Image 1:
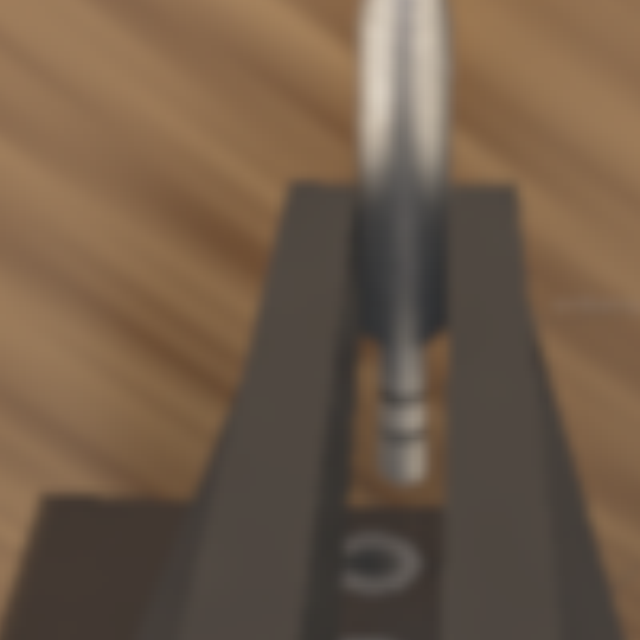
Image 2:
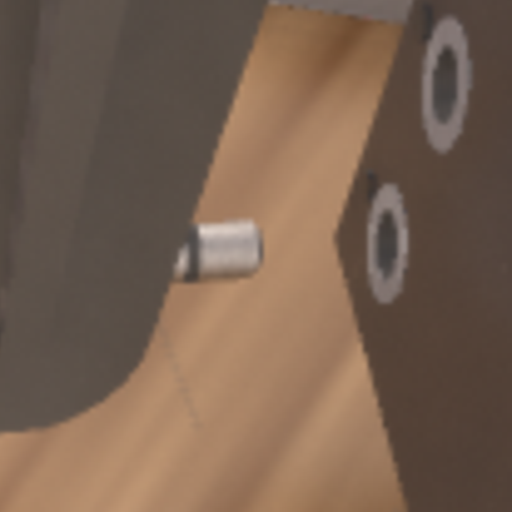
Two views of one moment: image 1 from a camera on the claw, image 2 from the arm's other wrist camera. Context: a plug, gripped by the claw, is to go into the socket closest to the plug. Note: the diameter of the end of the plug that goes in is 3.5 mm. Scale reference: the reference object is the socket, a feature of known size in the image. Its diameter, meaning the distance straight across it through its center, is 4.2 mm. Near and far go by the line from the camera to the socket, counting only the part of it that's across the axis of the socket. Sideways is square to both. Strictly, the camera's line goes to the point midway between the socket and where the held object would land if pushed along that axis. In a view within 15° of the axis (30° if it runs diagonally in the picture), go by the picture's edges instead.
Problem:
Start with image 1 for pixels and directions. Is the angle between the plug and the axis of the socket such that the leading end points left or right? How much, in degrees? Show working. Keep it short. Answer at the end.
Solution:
Leading end at [402, 473]
30 mm back along its center line: [404, 128]
If it were straight, that would be at [401, 125]
The difference has a component of 2.7 px right
At about 14.55 px/mm, that's 2.7 / 14.55 = 0.2 mm
Its rear end leans asin(0.2 / 30) = 0° that way
So: 0°

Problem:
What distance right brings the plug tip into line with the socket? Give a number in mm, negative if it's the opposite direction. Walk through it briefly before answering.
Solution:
Leading end at [402, 473], socket at [373, 563]
Gap along the axis ≈ 7.6 mm
Pushed straight in, it lands at [402, 549]
Its miss has a component of 29.3 px right
Scale that way ≈ 12.96 px/mm
Offset = 29.3 / 12.96 = 2.3 mm
So: -2.3

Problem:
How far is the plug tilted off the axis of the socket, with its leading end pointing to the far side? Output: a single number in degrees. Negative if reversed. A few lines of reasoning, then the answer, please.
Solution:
Leading end at [402, 473]
30 mm back along its center line: [404, 128]
If it were straight, that would be at [401, 125]
The difference has a component of 3.6 px to the near side
At about 6.44 px/mm, that's 3.6 / 6.44 = 0.6 mm
Its rear end leans asin(0.6 / 30) = 1° that way, so its leading end points to the far side
So: 1

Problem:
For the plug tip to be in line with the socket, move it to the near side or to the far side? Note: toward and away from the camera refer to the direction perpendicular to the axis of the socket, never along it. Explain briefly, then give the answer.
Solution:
Image 1: leading end at [402, 473], socket at [373, 563]
Image 2: leading end at [257, 249], socket at [386, 245]
Let g be the gap along the axis, d the offset away from image 1's camera, and s the offset to the right in image 1
s ≈ 2.3 mm
In image 1 it looks 6.9 mm out along the axis: 0.77 g + 0.64 d - 0.01 s = 6.9
In image 2 it looks -0.5 mm across the axis (down is positive): 0.69 d - 0.72 s = -0.5
Solving: g = 7.6 mm, d = 1.7 mm
So: Near side
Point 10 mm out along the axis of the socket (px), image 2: [232, 259]
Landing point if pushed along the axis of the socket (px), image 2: [372, 238]

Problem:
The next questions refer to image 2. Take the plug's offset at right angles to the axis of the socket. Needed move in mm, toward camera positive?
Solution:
2.8 mm

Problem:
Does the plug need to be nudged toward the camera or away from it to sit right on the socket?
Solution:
Toward it
